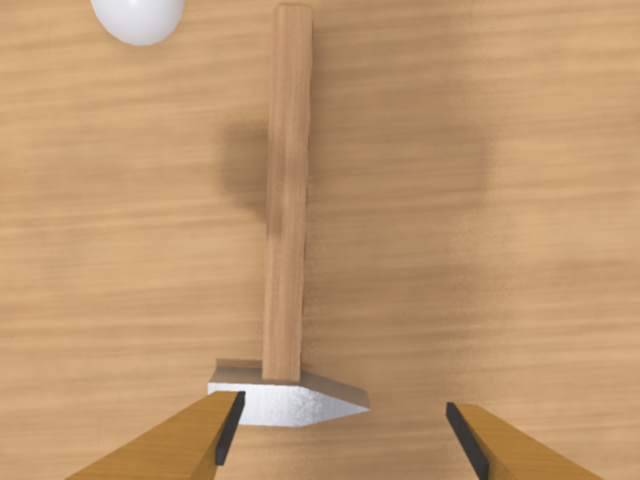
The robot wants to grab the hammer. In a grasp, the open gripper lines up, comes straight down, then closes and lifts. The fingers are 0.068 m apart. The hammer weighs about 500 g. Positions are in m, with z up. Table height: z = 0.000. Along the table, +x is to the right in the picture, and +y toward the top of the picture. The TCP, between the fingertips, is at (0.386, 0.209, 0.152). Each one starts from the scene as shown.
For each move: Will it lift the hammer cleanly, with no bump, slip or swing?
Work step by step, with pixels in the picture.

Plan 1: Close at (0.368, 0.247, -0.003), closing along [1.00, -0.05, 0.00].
Open fingertips: (257, 235) and (359, 240)
Their height above the table: -0.003 m
Way in: a finger hits the table at (361, 237).
Answer: No

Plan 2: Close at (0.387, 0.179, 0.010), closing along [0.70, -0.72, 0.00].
Open fingertips: (300, 307) and (372, 379)
Their height above the table: 0.010 m
Way in: a finger hits the hammer at (301, 308).
Answer: No
